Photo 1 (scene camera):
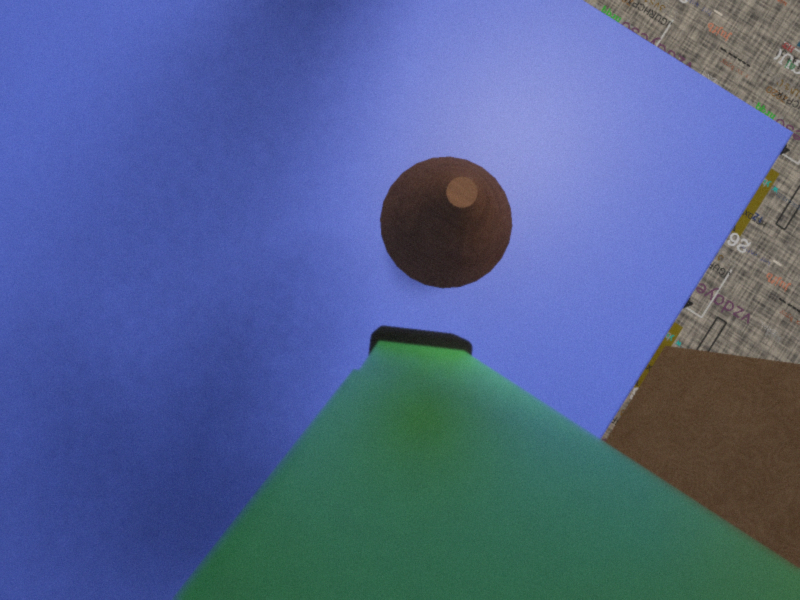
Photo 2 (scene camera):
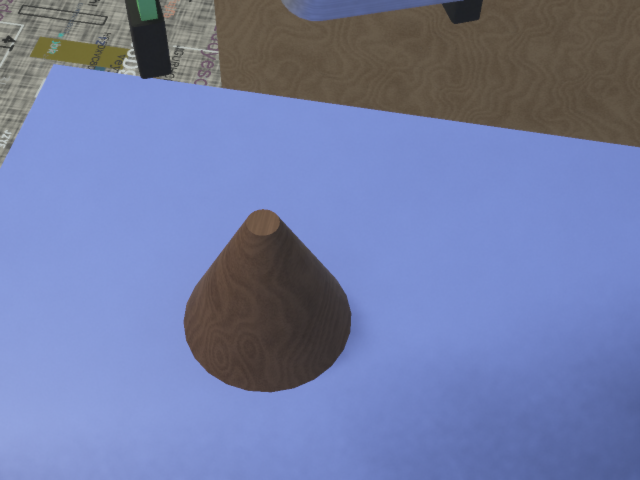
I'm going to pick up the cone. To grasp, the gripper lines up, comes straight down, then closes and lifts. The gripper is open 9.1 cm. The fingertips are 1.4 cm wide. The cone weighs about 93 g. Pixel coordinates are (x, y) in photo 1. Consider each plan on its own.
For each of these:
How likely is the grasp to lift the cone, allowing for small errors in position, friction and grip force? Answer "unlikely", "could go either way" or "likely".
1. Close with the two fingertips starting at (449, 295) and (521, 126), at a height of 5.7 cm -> could go either way
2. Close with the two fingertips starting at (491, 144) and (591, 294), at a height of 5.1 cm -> unlikely
